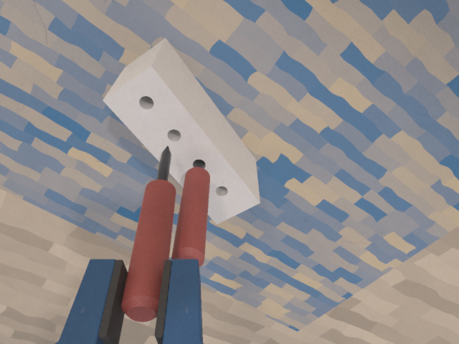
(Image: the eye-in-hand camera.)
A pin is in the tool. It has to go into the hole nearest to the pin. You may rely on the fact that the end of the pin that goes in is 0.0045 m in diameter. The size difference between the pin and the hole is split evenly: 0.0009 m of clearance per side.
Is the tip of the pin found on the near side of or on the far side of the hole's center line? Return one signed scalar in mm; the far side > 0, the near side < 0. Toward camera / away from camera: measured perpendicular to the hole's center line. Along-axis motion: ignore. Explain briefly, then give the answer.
Leading end at (167, 146), hole at (174, 135)
Gap along the axis ≈ 7.7 mm
Pushed straight in, it lands at (169, 137)
Its miss has a component of 3.4 px to the far side
Scale that way ≈ 1.84 px/mm
Offset = 3.4 / 1.84 = 1.8 mm
Answer: +1.8

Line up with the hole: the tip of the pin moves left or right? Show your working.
Leading end at (167, 146), hole at (174, 135)
Gap along the axis ≈ 7.7 mm
Pushed straight in, it lands at (169, 137)
Its miss has a component of 3.6 px left
Scale that way ≈ 2.17 px/mm
Offset = 3.6 / 2.17 = 1.7 mm
Answer: right

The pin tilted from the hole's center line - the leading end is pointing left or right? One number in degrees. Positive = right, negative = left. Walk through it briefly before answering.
Leading end at (167, 146)
50 mm back along its center line: (155, 227)
If it were straight, that would be at (147, 221)
The difference has a component of 8.4 px right
At about 2.94 px/mm, that's 8.4 / 2.94 = 2.9 mm
Its tail end leans asin(2.9 / 50) = 3° that way, so its leading end points left
Answer: -3
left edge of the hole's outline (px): (167, 133)
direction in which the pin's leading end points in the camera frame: [-0.04, -0.61, 0.79]
